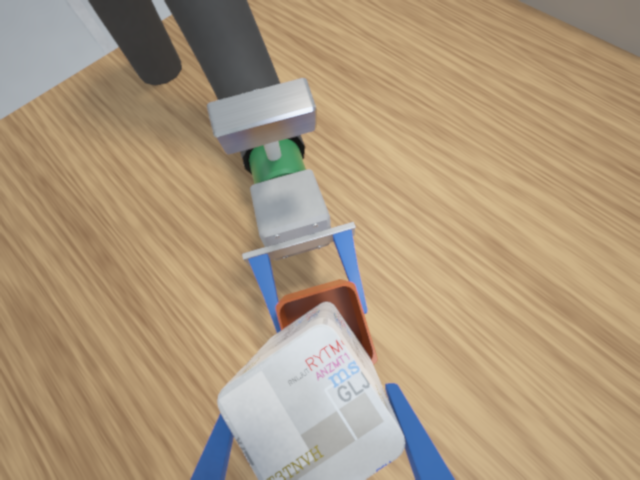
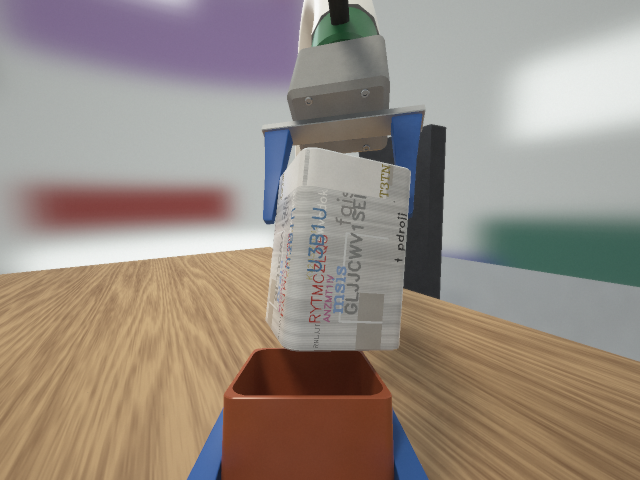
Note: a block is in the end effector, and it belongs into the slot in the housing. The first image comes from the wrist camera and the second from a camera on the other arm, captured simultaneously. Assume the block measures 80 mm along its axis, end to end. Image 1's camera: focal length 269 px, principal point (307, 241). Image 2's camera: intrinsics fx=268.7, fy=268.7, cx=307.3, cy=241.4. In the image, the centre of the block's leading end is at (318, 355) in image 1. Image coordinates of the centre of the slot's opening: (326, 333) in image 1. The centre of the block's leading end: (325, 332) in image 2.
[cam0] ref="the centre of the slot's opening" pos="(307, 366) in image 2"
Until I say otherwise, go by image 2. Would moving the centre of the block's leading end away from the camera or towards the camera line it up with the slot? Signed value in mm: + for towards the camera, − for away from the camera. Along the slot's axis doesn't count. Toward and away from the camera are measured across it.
9.2
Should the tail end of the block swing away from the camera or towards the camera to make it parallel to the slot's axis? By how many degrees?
2° away
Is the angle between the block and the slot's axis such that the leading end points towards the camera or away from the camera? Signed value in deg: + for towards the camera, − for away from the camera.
-2
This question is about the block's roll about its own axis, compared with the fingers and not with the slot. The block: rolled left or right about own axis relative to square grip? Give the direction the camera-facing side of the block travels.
Right
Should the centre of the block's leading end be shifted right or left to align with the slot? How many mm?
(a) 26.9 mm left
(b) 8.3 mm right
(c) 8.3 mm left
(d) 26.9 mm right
c
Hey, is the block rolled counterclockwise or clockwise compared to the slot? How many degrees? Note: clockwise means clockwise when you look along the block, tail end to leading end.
18° counterclockwise
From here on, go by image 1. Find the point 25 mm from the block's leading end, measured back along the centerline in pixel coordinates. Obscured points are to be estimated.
(316, 368)
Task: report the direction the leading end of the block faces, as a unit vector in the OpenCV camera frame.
[0.09, 0.11, 0.99]
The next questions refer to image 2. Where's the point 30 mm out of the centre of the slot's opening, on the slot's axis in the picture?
(307, 300)
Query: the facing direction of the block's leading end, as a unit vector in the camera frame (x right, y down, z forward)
[-0.09, 0.99, -0.07]
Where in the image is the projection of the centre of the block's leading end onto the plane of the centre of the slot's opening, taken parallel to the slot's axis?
(325, 360)
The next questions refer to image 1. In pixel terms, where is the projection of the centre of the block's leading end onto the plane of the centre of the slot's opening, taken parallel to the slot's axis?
(318, 349)
